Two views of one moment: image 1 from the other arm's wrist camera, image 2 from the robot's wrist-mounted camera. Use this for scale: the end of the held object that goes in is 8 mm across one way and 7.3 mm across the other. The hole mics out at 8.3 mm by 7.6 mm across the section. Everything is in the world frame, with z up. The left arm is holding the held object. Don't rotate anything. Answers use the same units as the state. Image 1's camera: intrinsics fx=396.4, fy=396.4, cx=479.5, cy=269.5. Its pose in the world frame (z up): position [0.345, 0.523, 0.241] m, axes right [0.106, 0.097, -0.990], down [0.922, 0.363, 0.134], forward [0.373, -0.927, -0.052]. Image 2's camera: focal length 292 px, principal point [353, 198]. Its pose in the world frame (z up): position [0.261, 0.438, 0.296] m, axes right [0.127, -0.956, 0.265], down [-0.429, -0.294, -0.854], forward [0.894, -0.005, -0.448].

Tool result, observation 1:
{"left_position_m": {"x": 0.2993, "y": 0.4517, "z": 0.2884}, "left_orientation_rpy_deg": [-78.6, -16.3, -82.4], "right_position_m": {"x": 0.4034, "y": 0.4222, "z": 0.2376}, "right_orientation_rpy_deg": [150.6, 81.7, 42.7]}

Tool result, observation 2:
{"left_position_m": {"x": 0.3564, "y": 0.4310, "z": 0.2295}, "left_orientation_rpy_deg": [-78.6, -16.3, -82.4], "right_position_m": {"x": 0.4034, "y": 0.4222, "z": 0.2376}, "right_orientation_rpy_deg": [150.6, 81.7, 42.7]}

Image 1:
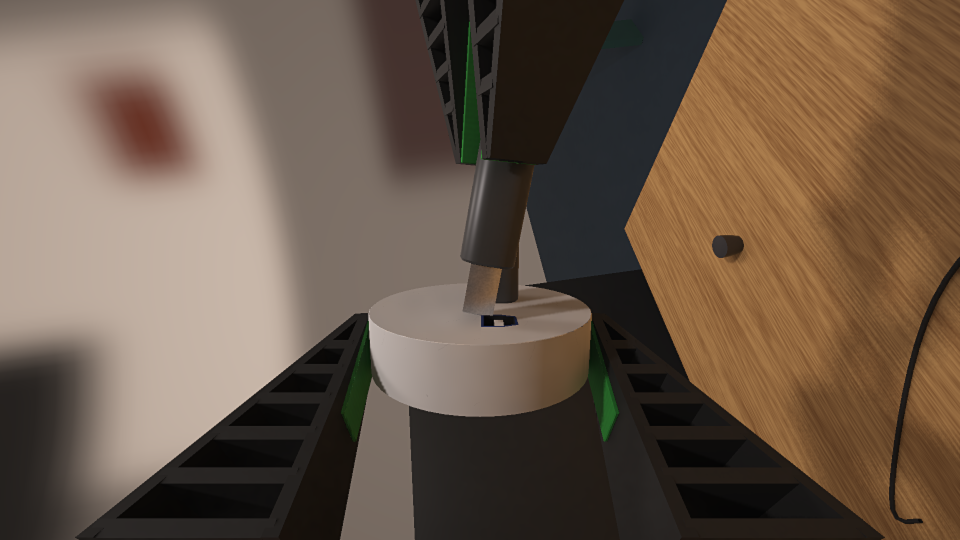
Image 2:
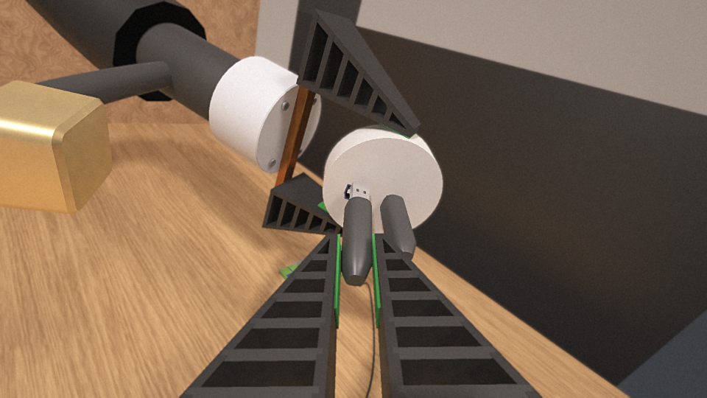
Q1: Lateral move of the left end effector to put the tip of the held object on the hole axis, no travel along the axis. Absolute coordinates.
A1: {"x": 0.3568, "y": 0.4320, "z": 0.2244}
